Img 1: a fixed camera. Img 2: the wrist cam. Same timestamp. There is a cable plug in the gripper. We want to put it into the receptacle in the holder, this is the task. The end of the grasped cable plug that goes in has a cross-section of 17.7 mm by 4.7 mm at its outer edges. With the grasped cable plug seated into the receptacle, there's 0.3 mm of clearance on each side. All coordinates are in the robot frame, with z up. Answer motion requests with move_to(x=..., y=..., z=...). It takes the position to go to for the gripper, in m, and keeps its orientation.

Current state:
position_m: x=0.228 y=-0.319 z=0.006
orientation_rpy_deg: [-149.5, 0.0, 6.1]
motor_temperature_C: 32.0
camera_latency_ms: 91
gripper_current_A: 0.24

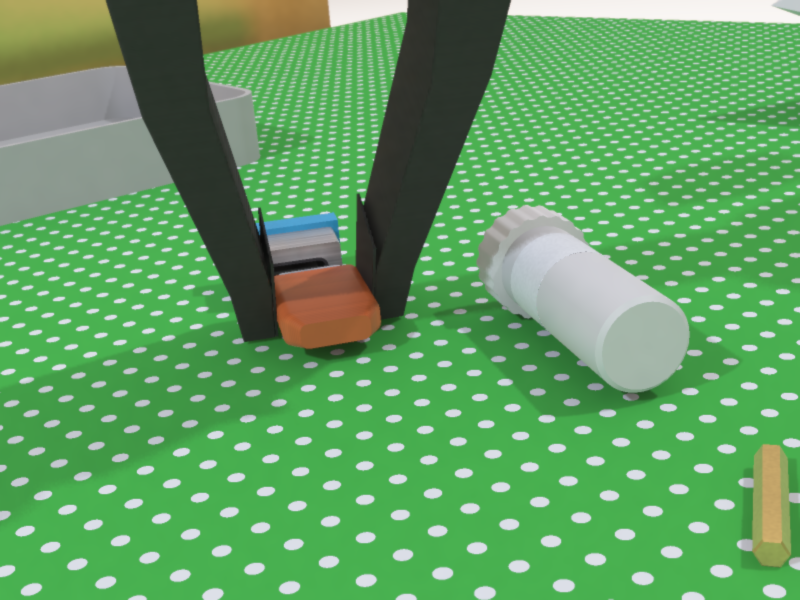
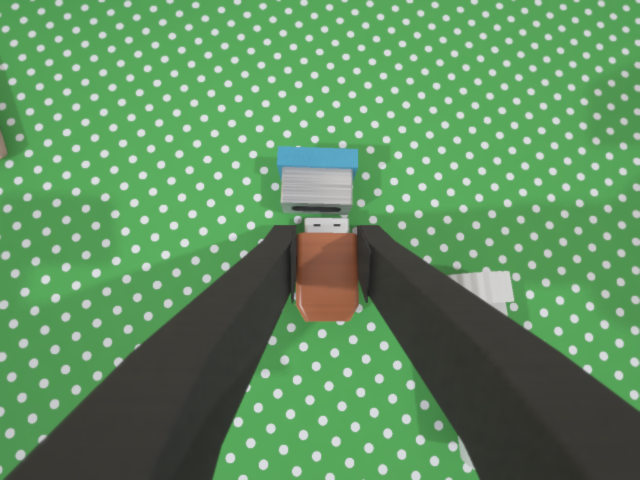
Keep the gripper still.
move_to(x=0.228, y=-0.319, z=0.006)
